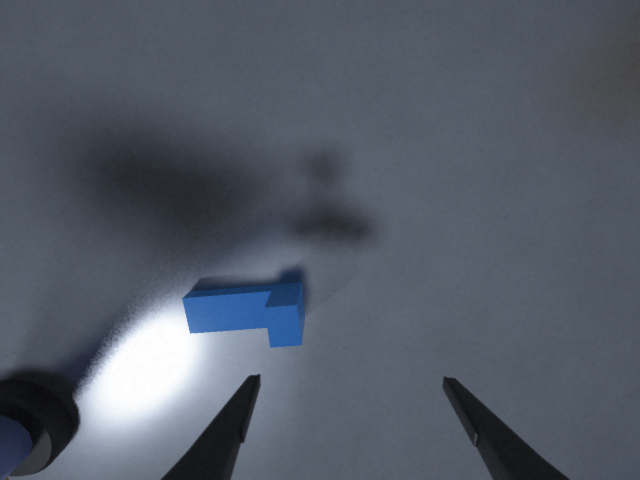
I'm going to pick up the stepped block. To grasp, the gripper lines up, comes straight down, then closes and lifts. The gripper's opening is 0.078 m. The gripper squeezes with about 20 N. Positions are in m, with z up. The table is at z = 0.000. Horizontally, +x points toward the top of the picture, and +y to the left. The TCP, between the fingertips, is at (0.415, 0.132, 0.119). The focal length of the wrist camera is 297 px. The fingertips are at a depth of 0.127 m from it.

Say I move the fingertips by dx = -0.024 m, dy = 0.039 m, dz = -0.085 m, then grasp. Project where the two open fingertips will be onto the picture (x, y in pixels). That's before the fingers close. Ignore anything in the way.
(232, 326) and (339, 327)

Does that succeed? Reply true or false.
true
